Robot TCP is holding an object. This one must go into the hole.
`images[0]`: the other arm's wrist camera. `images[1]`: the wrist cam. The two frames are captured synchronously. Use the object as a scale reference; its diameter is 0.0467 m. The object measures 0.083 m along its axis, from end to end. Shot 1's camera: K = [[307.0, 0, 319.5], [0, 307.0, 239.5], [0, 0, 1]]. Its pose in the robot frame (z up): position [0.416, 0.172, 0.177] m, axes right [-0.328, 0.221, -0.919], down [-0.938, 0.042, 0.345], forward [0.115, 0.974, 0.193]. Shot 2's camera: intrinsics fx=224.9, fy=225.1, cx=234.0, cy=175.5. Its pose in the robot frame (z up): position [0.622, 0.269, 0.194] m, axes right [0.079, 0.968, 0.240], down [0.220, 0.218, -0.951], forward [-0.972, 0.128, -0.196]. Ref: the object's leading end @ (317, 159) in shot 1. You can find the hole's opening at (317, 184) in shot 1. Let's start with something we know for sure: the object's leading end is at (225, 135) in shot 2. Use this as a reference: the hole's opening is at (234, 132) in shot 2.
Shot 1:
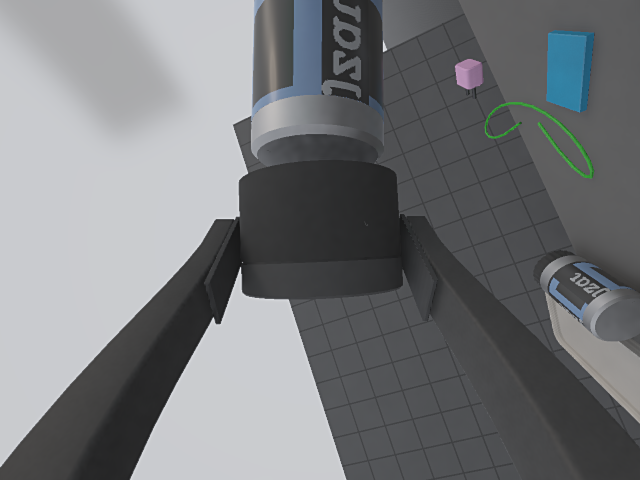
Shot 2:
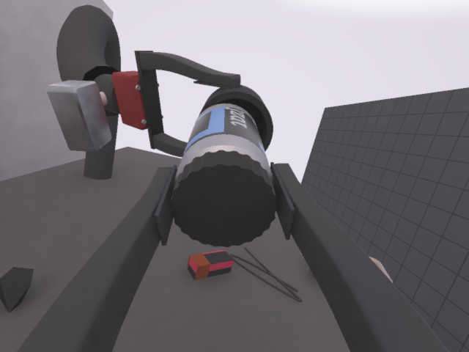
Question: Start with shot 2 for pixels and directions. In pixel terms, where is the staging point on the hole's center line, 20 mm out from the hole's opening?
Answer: (235, 141)

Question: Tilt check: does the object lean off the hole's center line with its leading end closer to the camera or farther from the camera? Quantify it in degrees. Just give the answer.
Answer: closer, 3°

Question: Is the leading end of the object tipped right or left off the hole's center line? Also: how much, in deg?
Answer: left, 1°

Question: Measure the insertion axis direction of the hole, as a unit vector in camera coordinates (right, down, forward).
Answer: [-0.01, -0.49, 0.87]

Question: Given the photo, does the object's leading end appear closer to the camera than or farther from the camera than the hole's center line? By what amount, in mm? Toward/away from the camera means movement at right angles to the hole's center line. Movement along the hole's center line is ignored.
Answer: farther, 0.4 mm

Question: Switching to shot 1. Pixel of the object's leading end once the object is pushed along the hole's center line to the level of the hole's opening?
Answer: (318, 179)

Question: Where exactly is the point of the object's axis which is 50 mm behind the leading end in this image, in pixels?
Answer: (318, 27)

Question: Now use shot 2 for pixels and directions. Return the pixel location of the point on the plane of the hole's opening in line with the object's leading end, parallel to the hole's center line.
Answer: (225, 132)

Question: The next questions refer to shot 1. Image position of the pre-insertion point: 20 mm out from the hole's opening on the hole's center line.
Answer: (315, 132)

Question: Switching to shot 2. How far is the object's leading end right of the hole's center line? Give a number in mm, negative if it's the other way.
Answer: -6.8

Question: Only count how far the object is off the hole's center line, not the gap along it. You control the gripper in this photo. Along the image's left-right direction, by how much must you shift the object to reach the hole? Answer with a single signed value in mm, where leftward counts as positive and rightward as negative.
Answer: -6.8 mm
